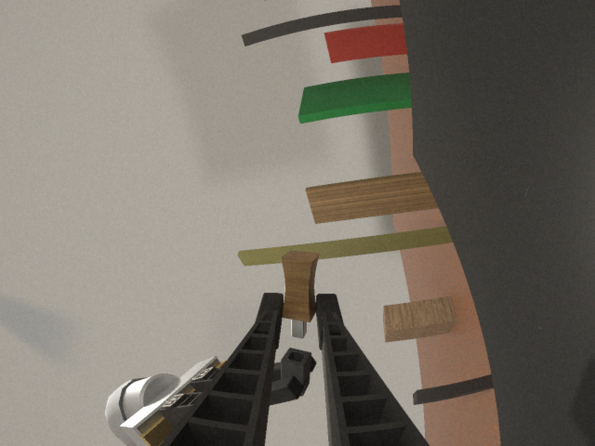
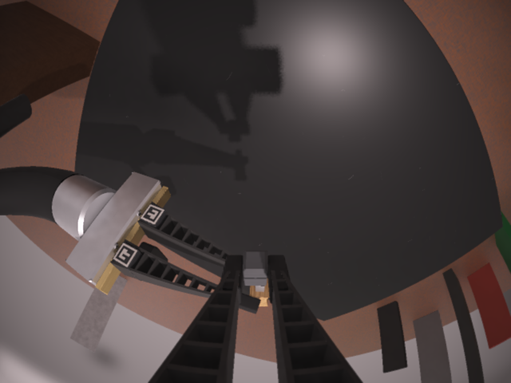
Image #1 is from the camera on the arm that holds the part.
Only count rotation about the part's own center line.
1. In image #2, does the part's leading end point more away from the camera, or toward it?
Toward
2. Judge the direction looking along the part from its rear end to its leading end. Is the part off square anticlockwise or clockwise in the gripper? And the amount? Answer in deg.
17 degrees clockwise
